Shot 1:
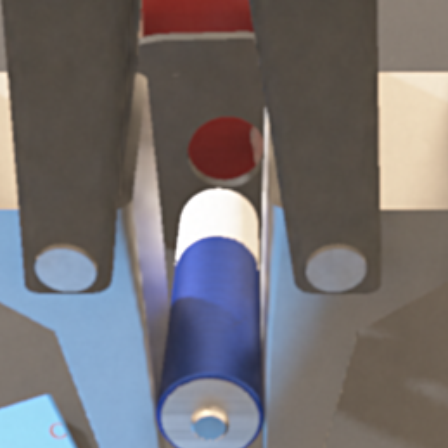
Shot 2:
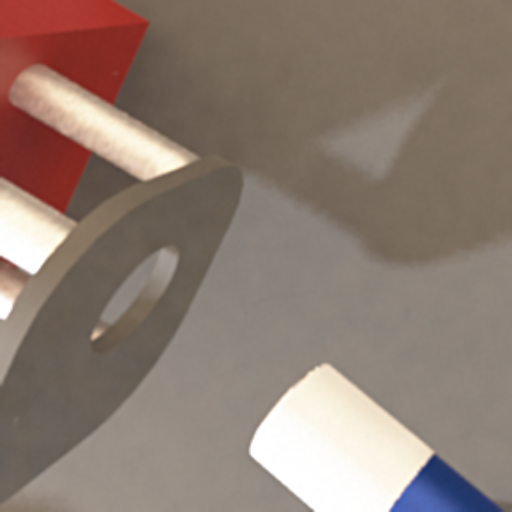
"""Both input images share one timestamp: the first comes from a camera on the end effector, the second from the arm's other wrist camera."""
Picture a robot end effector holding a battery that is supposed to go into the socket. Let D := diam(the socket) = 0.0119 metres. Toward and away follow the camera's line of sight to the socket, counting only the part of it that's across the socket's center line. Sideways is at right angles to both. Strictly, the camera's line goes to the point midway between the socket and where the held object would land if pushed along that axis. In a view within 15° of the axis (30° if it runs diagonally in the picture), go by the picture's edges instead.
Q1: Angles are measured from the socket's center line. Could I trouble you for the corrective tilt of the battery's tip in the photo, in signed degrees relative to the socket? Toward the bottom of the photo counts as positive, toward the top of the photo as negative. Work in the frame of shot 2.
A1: +8°
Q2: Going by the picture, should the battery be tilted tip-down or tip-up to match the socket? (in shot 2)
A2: tip-down
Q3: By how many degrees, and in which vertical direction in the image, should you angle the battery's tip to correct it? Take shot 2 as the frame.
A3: 8° down
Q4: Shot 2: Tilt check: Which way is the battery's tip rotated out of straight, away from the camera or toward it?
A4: The tip is rotated 4° away from the camera.
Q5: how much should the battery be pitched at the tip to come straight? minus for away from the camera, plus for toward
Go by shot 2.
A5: +4°
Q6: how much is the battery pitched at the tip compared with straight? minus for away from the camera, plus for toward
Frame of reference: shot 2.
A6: -4°
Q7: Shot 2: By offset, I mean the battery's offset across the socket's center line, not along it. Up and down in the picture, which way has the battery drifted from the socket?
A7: Down
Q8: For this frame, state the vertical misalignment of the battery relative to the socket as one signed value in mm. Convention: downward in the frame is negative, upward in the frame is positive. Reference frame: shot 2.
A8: -1.2 mm
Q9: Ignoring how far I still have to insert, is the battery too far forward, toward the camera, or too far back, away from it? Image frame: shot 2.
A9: It's too far back.
